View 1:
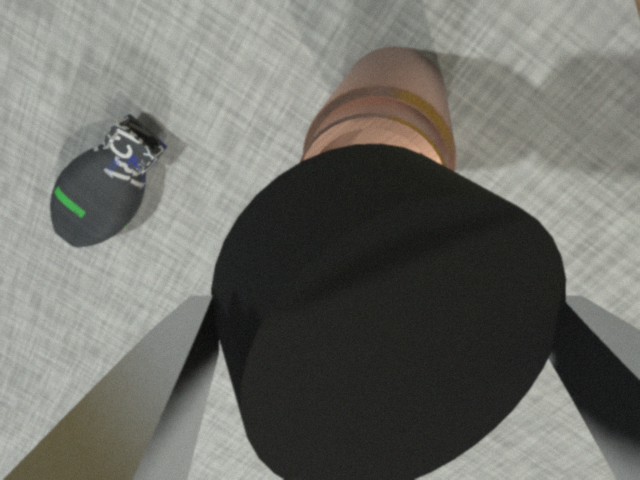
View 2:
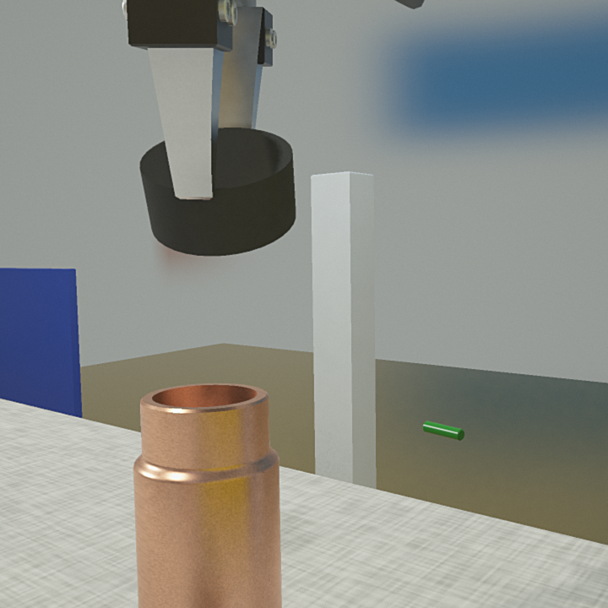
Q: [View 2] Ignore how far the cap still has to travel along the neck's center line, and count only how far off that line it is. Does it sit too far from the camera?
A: No.
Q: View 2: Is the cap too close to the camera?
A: Yes.
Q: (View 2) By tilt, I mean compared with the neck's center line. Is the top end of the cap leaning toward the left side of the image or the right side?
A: Left side
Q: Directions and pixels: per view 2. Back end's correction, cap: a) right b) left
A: a
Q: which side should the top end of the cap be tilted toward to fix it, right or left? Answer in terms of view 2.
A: right
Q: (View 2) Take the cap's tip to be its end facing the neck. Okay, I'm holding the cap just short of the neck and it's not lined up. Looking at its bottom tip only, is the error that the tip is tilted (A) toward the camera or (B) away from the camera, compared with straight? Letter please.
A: B
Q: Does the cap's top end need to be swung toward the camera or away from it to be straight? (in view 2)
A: The top end needs to be swung away from the camera.
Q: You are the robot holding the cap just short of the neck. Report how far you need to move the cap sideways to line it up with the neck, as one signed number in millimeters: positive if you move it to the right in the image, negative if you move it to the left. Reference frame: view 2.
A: -7.5 mm
